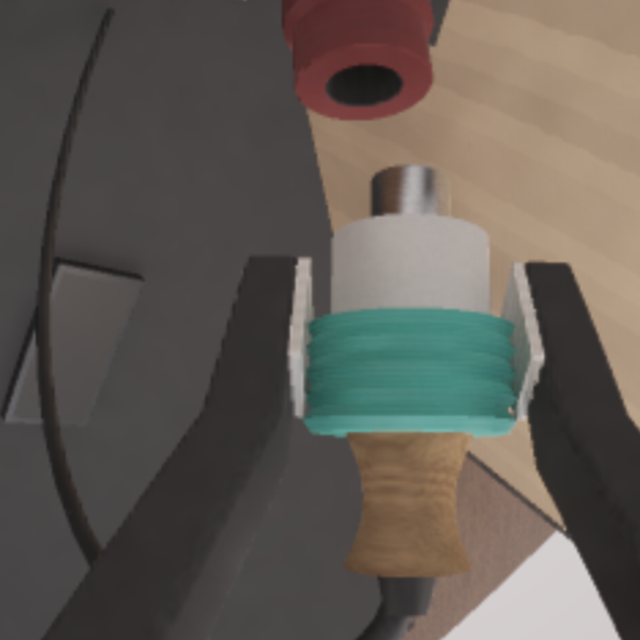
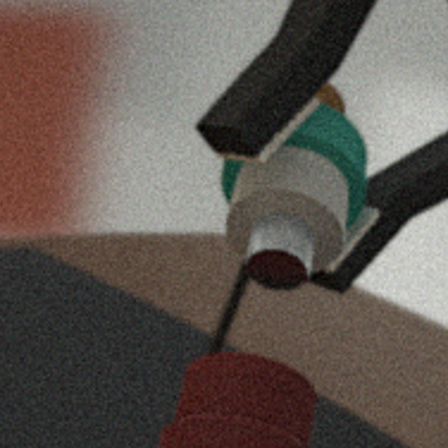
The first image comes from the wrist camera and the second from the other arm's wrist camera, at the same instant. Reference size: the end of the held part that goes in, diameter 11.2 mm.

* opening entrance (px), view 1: (364, 86)
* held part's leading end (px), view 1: (410, 180)
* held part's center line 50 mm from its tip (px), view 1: (407, 548)
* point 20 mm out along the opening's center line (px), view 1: (375, 201)
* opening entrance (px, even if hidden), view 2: (251, 384)
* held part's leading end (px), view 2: (276, 270)
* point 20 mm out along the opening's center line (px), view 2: (270, 285)
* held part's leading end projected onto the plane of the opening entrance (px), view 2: (258, 367)
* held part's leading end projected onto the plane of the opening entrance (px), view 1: (396, 70)
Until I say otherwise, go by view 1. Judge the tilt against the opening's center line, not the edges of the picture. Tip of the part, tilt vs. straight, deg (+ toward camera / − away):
2.4°
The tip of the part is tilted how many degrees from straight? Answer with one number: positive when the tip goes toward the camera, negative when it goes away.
+2.4°
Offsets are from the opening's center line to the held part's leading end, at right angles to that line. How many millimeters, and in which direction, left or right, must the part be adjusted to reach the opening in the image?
5 mm, left
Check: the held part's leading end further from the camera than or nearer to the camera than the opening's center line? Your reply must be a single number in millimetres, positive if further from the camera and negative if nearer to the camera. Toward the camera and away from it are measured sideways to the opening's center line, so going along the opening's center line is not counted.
-4
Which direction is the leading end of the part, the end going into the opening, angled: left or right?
right
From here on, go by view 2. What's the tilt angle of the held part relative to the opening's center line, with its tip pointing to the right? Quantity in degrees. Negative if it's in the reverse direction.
-0.6
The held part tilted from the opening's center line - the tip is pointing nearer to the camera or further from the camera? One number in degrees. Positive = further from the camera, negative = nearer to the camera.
-6.0
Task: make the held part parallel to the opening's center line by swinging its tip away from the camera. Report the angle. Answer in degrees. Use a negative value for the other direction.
6.0
